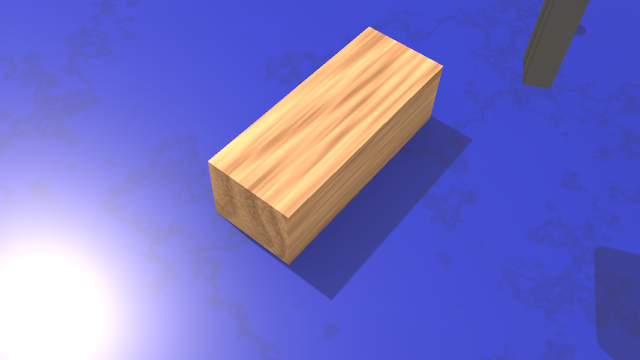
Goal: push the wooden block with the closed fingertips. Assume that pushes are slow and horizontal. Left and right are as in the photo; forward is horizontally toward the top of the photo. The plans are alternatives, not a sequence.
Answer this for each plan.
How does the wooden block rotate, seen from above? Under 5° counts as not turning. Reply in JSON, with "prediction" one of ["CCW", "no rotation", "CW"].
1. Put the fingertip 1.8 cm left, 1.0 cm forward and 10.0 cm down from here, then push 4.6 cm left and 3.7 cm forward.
{"prediction": "CCW"}
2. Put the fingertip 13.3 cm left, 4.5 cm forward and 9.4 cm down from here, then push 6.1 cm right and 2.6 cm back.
{"prediction": "CCW"}
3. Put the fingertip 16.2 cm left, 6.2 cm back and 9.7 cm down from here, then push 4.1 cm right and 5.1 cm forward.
{"prediction": "no rotation"}
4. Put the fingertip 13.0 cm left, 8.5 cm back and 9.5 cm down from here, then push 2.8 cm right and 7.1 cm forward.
{"prediction": "no rotation"}
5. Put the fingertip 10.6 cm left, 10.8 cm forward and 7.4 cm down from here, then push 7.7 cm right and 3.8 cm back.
{"prediction": "CW"}
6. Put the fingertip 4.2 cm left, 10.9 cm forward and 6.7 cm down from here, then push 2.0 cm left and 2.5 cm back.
{"prediction": "no rotation"}
